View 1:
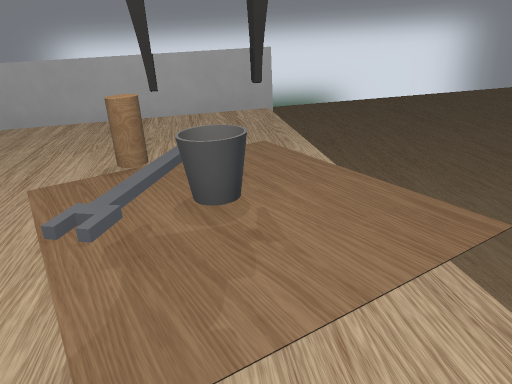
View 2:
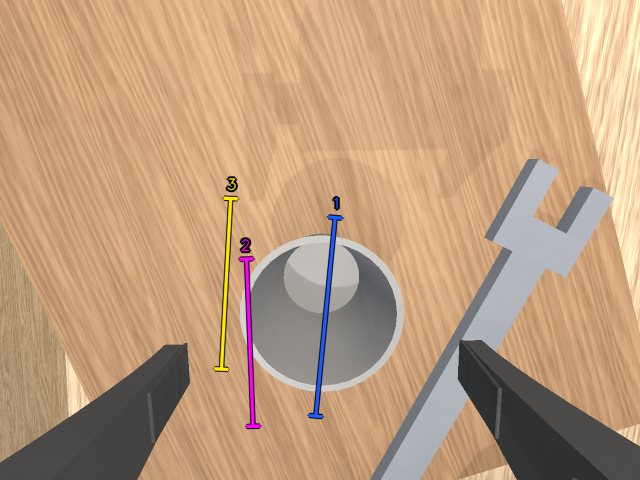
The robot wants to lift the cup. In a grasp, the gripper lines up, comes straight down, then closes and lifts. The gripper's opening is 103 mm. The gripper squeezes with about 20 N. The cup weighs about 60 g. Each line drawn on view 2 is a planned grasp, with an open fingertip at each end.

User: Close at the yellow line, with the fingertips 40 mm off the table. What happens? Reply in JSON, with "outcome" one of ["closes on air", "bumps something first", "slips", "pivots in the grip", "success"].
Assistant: {"outcome": "closes on air"}
